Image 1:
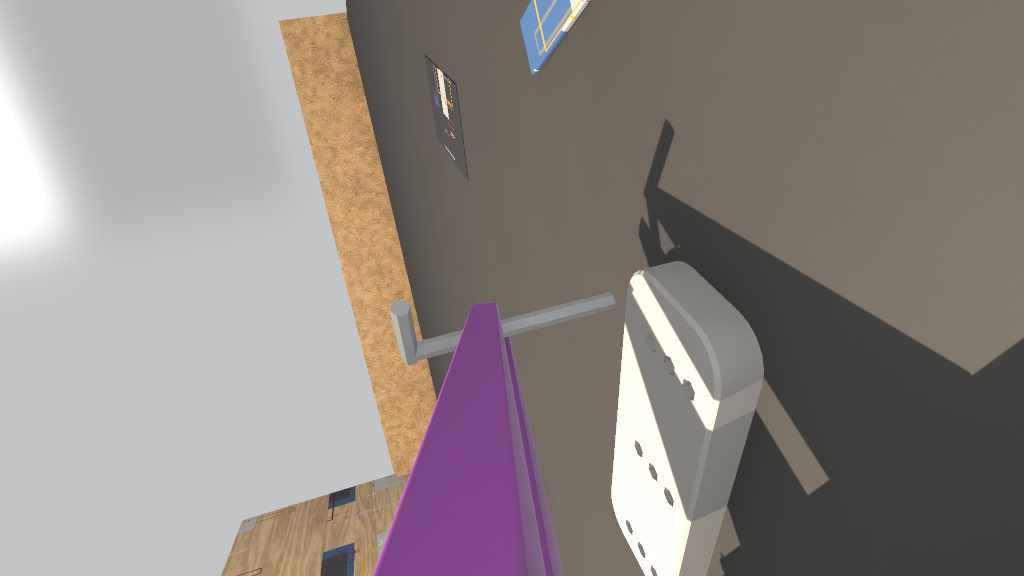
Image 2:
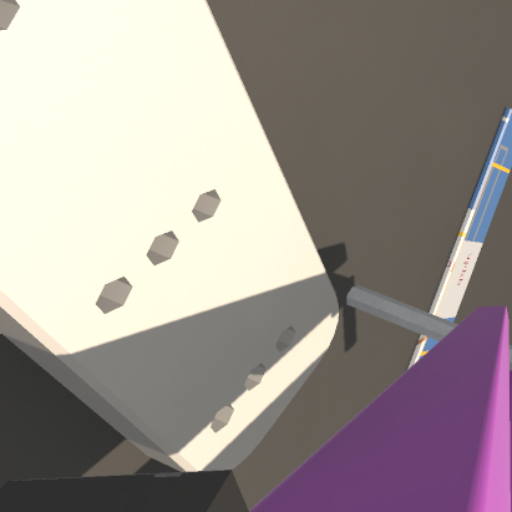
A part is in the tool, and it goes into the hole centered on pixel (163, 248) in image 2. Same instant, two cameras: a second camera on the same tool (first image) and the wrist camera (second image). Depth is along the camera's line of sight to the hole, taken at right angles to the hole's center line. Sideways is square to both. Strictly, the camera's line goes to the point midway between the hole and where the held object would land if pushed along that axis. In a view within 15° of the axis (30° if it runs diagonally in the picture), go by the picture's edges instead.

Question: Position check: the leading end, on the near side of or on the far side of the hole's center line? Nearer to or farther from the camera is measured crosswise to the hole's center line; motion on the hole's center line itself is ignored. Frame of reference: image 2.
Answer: Far side

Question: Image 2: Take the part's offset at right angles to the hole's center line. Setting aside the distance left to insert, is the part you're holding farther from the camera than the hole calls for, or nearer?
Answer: Farther

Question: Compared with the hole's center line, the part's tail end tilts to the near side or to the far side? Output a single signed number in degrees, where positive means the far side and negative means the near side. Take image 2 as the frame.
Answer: 0

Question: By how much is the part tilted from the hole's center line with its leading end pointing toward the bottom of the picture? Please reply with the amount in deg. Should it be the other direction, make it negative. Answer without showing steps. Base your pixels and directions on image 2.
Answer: 0

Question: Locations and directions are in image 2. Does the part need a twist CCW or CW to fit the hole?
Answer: It needs a 17° twist CCW.

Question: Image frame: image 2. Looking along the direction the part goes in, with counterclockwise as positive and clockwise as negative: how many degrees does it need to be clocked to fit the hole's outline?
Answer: 17°
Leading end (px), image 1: (612, 299)
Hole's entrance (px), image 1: (653, 471)
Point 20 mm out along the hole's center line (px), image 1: (578, 497)
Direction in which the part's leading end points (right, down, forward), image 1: [0.95, -0.23, 0.22]
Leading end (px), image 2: (351, 294)
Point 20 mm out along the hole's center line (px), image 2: (298, 303)
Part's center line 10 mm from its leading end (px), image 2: (399, 313)
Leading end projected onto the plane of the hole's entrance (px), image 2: (338, 288)
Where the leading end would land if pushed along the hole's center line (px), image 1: (624, 296)

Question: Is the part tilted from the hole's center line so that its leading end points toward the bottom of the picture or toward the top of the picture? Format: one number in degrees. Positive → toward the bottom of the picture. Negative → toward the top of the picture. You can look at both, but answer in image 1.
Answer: 0
